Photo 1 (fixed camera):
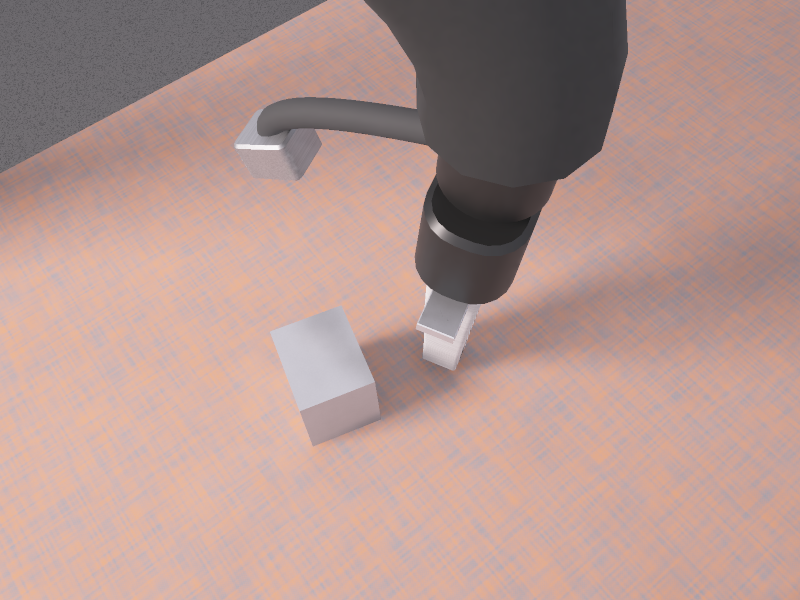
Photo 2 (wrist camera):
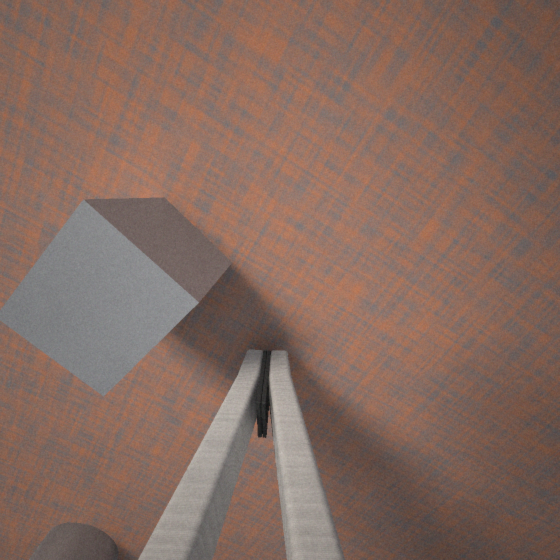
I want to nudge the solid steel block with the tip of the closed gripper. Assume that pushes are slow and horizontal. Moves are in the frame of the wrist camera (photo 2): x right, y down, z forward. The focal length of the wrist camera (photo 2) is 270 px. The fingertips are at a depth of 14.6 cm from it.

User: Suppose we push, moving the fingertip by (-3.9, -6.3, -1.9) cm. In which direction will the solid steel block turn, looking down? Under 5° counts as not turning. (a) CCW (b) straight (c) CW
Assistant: a

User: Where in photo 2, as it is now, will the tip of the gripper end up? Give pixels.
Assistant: (181, 244)

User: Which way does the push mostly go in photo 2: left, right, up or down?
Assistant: up

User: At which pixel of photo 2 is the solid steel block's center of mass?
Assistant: (138, 284)

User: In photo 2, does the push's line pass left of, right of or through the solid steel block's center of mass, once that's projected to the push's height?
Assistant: Right of it
